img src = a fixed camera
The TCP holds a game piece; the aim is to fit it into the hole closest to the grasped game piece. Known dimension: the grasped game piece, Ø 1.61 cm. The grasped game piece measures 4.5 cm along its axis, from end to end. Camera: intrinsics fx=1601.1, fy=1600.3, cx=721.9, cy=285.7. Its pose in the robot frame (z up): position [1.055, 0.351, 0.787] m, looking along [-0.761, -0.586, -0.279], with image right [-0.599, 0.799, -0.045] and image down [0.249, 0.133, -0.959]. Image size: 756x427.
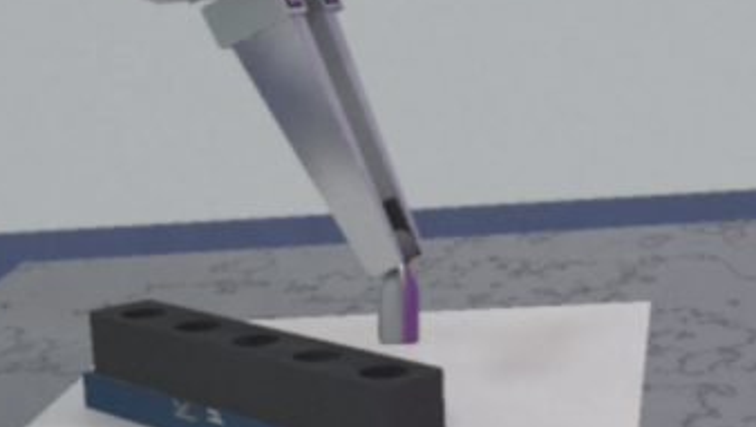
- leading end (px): (399,342)
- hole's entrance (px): (383,371)
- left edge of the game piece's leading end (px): (379,343)
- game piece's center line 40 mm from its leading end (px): (398,242)
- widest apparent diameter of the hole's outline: 51 px
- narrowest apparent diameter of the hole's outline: 13 px
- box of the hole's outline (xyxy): [358, 365, 409, 378]
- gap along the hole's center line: 12.3 mm
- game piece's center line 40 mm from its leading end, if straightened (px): (394,243)
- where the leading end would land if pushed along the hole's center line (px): (400,372)
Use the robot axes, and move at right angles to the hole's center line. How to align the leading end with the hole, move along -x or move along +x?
+x
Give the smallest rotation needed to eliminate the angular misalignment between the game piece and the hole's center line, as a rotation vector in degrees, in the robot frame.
[-5, 7, 0]
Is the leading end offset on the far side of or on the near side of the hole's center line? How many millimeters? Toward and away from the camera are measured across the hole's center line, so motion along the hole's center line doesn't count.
Hard to tell from this view: somewhere between 6.0 mm to the near side and 8.0 mm to the far side. A closer look or another angle would help.
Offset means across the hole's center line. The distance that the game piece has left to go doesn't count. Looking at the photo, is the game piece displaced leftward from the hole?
No
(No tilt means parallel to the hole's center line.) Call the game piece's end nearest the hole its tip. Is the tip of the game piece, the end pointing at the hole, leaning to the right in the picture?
No
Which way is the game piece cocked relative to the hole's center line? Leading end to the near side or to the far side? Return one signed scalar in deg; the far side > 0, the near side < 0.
-8
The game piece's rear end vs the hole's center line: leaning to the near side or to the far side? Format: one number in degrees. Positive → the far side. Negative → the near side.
8
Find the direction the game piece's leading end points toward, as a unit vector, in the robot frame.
[0.20, 0.08, -0.98]
